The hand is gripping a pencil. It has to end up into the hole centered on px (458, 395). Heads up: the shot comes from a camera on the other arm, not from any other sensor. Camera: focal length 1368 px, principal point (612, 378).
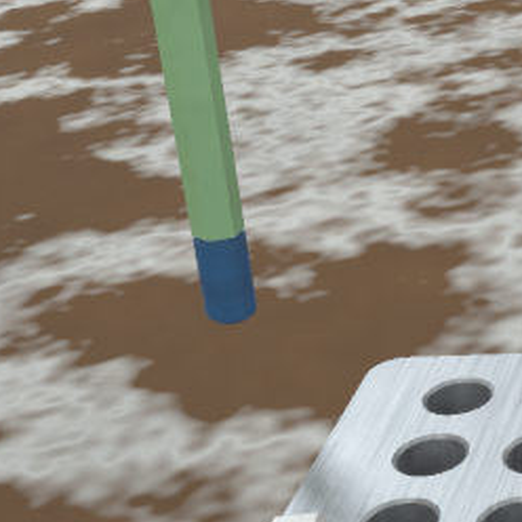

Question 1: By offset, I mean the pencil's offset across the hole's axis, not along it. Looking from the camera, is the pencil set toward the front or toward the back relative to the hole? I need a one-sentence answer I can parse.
It is set toward the back.
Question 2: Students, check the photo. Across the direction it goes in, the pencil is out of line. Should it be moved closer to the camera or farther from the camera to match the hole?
Closer
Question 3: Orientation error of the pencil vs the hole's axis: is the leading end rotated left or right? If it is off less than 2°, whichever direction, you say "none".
Left
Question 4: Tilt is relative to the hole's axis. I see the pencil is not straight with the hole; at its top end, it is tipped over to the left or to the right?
It is tipped to the right.
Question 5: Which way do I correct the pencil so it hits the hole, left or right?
right
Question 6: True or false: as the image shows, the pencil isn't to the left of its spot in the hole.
False
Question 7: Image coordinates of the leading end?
(232, 315)
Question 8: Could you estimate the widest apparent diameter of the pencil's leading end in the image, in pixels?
39
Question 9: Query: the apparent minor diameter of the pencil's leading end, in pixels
16
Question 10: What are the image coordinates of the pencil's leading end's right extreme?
(251, 313)
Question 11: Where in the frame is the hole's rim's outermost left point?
(425, 403)
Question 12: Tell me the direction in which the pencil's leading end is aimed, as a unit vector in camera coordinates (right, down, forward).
[0.01, 0.87, 0.49]
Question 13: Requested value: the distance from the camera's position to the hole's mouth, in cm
21.7 cm
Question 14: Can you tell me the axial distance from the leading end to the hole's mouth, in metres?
0.0117
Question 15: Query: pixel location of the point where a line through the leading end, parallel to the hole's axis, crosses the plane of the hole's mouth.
(250, 377)
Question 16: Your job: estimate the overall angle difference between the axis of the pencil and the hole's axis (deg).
6.2
